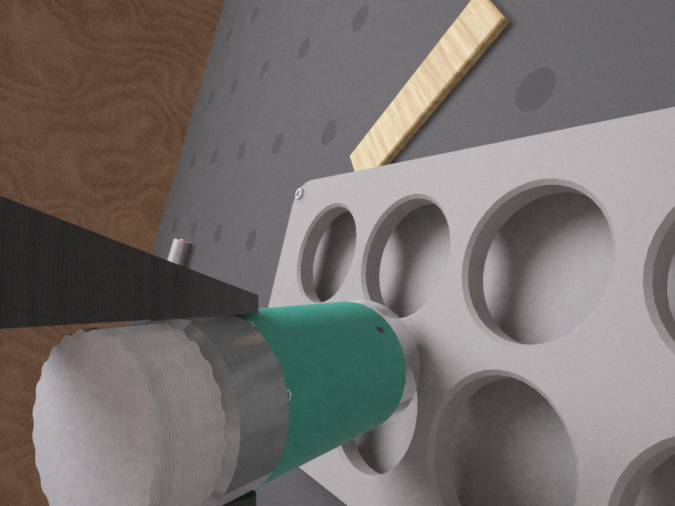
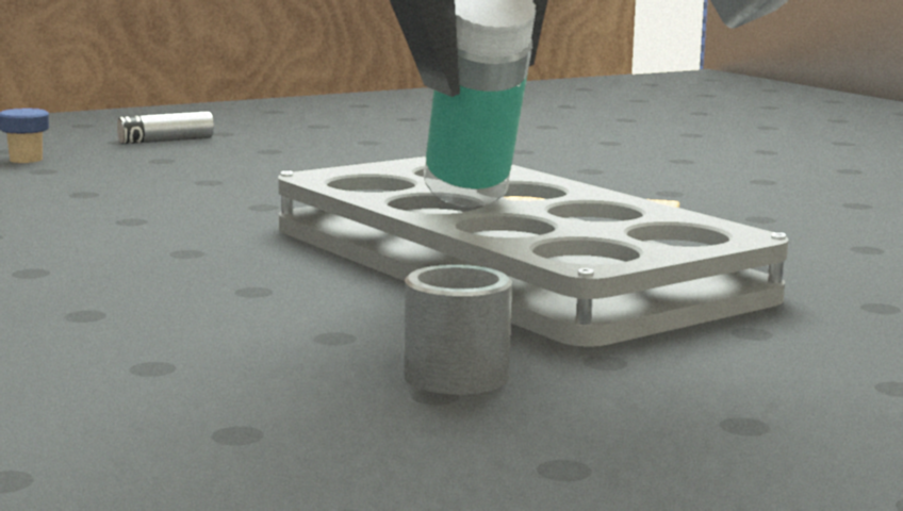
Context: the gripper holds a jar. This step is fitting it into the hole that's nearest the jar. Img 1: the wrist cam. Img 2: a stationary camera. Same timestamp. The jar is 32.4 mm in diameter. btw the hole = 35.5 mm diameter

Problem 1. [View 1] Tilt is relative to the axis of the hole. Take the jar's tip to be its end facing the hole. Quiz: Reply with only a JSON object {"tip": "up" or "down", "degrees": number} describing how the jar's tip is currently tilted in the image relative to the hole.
{"tip": "up", "degrees": 13.9}
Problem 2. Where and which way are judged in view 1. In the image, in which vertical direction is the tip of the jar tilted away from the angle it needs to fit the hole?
Up
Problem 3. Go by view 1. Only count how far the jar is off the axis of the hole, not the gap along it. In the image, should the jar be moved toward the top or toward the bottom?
Bottom
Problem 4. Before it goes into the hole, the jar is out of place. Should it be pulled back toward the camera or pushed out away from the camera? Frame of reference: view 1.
Pushed out
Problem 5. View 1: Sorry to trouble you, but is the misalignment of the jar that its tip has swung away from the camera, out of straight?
Yes
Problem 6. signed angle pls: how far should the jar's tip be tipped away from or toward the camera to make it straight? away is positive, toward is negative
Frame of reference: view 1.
-22.1°
